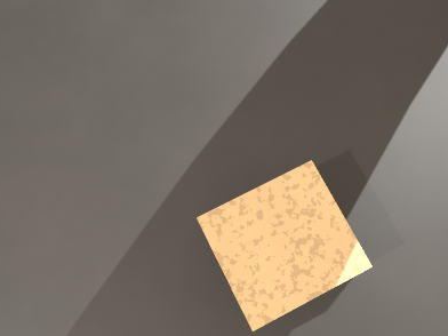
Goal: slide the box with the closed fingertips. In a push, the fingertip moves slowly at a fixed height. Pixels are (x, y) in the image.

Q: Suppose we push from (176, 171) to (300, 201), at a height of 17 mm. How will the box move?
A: It slides, and turns clockwise by about 30° (seen from above).
